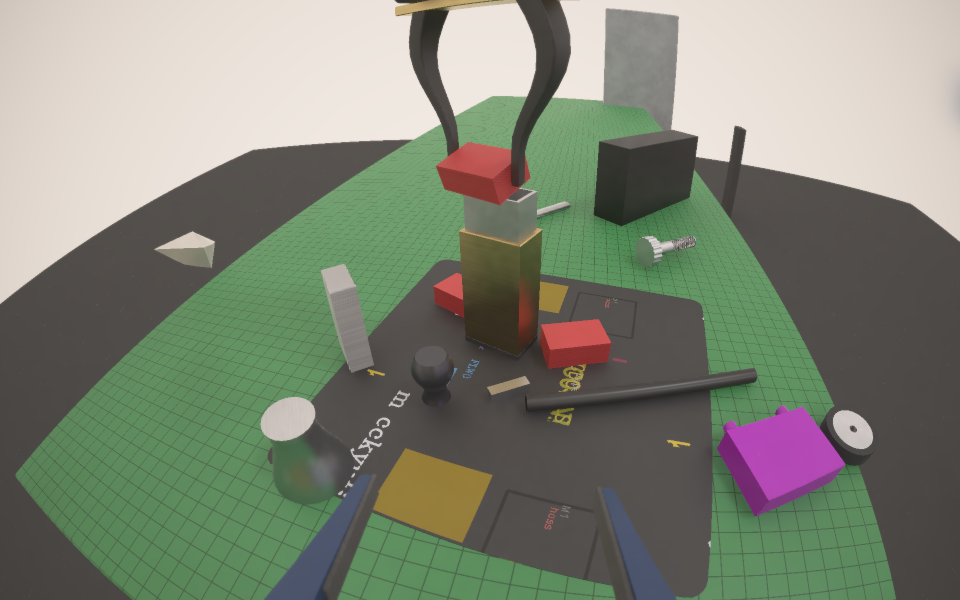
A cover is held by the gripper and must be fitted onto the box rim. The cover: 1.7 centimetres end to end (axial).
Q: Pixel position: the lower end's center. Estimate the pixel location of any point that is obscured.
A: (486, 184)

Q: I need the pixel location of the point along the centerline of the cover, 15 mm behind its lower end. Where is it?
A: (479, 161)

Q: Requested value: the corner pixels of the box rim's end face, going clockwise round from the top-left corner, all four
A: (463, 191), (484, 181), (537, 191), (518, 202)

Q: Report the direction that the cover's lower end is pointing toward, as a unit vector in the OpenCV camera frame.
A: [0.25, 0.66, 0.71]

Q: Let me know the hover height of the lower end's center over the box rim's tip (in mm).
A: 8 mm

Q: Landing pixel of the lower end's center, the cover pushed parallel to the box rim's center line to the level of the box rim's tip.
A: (487, 197)

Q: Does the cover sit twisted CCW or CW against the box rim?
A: It sits twisted 10° CW.

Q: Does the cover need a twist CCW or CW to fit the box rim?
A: It needs a 10° twist CCW.

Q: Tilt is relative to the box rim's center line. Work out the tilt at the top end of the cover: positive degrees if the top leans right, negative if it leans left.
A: -13°

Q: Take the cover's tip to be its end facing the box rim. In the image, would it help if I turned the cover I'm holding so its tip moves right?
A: No

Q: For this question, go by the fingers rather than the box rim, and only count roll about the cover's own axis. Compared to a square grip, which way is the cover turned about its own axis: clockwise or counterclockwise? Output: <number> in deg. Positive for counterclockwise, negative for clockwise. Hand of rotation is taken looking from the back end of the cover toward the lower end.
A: 0

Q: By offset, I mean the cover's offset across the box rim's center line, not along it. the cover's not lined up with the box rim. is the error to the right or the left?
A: to the left

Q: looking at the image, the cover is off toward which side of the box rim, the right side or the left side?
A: the left side

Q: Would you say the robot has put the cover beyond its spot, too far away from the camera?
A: No

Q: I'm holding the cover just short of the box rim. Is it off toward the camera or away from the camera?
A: It's off toward the camera.

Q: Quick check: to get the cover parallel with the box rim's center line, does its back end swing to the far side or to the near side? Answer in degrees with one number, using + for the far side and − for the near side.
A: 14

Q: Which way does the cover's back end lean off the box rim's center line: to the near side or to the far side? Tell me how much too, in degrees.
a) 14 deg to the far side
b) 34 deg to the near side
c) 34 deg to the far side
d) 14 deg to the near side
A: d
